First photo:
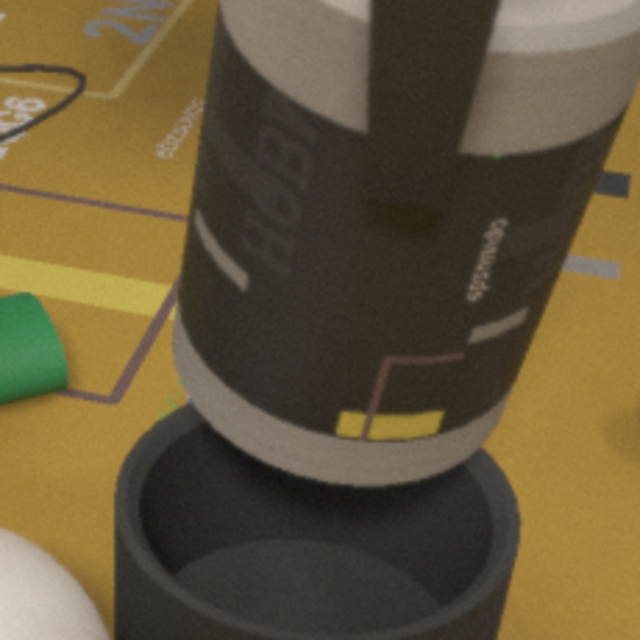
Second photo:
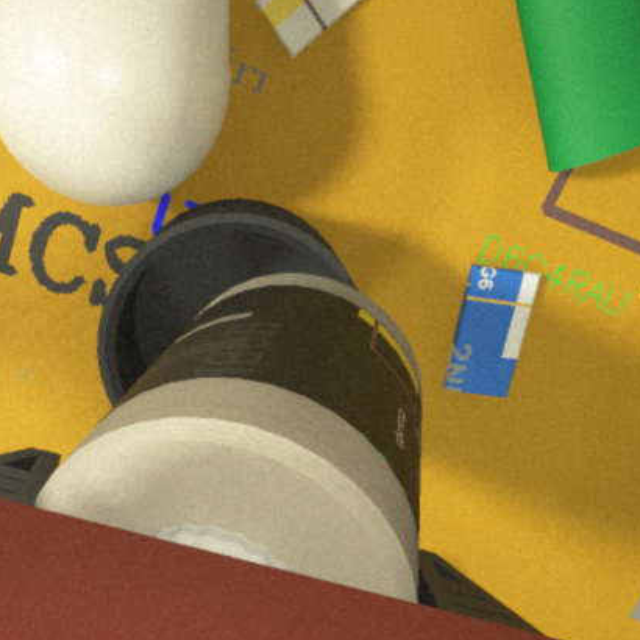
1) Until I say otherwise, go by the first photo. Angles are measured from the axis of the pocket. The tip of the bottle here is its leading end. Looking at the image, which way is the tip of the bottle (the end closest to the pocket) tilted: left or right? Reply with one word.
left

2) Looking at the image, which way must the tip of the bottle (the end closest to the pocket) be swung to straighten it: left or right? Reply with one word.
right

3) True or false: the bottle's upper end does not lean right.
false

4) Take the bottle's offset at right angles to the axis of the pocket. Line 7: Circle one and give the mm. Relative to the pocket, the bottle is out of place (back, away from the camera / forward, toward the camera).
Back, away from the camera, 14.3 mm

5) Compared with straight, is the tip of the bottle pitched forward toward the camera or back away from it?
The tip is pitched back away from the camera.

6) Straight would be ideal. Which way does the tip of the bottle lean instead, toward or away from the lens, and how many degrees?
Away from the lens, 10°

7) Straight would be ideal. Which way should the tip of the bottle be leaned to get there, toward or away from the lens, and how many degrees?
Toward the lens, 10°

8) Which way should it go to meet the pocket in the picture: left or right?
Left

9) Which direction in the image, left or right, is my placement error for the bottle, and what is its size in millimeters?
Right, 1.0 mm
